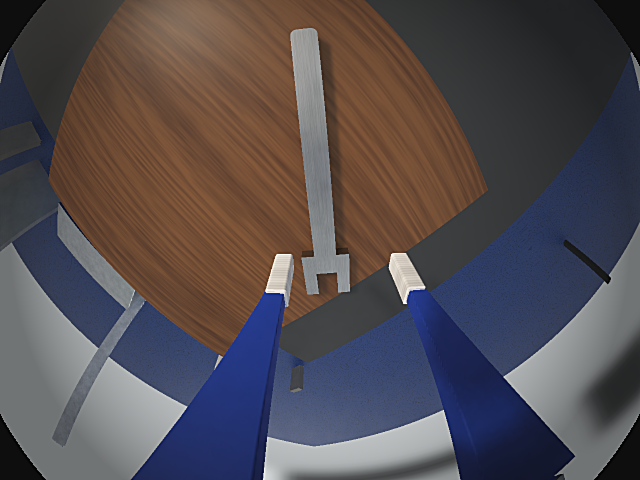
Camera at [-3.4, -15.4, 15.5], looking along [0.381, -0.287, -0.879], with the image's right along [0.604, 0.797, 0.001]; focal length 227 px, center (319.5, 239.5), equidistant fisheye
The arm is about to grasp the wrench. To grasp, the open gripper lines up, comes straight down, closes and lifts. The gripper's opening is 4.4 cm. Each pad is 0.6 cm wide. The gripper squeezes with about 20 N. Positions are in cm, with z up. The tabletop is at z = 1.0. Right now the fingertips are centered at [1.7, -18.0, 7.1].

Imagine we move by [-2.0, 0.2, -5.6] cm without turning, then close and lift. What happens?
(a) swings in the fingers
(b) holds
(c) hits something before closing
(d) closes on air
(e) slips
b

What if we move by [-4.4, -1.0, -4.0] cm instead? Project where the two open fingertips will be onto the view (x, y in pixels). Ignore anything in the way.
[240, 180] and [316, 177]

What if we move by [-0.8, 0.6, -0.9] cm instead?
[294, 233] and [387, 233]

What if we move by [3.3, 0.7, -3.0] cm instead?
[342, 264] and [409, 262]
